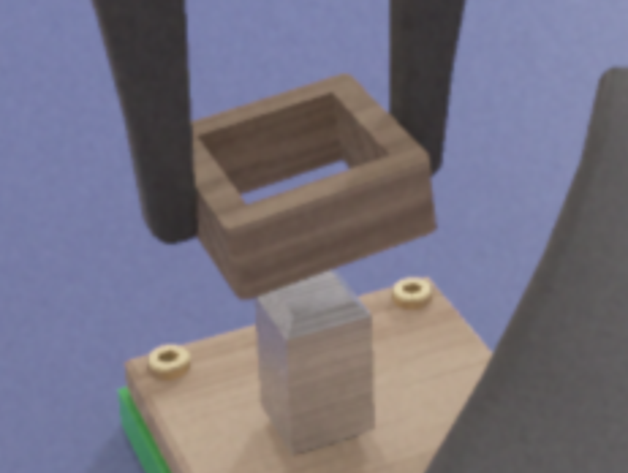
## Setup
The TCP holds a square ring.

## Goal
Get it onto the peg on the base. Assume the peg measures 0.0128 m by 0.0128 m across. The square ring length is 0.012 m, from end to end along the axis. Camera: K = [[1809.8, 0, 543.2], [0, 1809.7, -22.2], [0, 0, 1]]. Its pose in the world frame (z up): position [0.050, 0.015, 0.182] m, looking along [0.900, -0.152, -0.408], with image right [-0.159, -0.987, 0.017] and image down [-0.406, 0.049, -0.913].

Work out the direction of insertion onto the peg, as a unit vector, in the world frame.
[0.00, 0.00, -1.00]
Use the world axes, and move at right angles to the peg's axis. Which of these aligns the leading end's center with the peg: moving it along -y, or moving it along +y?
-y
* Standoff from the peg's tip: 11 mm
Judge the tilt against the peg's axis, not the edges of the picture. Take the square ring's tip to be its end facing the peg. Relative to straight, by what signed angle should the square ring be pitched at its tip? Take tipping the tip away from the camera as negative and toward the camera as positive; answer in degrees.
+2°
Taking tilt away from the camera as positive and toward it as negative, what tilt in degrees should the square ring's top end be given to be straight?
+2°
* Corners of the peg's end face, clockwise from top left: (271,284), (329,269), (353,300), (294,316)
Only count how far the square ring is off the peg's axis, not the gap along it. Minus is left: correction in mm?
1 mm
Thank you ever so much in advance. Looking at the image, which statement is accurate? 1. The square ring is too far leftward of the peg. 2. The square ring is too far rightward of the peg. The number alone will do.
1
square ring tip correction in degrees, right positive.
-6
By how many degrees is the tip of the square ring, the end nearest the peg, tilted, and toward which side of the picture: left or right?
6° to the right
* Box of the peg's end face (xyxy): [271, 269, 353, 316]
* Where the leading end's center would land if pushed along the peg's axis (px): (306,282)
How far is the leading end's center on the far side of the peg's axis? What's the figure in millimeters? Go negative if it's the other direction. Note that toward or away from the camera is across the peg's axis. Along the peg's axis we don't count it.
2
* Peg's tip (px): (312,292)
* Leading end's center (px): (303,216)
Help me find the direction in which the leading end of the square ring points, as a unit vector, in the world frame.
[0.03, -0.10, -0.99]
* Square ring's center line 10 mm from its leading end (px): (293,155)
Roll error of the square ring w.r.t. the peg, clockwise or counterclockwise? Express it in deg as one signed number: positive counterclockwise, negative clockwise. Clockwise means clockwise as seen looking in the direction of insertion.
0
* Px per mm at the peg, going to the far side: 4.0
